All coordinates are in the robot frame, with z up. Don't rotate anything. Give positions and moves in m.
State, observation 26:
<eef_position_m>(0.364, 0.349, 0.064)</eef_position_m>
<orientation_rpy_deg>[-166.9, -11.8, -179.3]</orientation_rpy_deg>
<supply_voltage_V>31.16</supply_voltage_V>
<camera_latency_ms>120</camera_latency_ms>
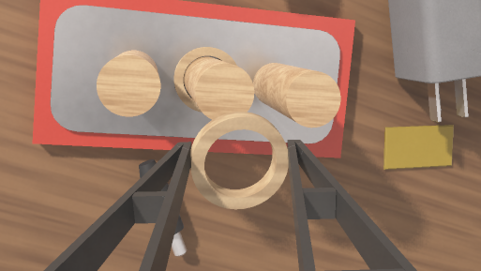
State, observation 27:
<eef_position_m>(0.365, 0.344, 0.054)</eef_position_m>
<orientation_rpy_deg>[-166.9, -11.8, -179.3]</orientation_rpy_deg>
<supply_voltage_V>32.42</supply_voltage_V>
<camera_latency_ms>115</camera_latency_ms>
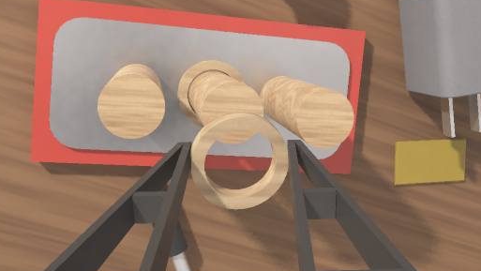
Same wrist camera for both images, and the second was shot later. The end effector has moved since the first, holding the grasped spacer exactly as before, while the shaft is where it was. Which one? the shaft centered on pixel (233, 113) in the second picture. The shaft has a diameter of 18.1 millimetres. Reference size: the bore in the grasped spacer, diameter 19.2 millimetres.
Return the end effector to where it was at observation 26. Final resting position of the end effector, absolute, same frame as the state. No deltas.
(0.364, 0.349, 0.064)
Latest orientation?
[-166.9, -11.8, -179.3]
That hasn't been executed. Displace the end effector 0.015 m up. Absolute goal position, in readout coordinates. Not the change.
(0.365, 0.344, 0.069)
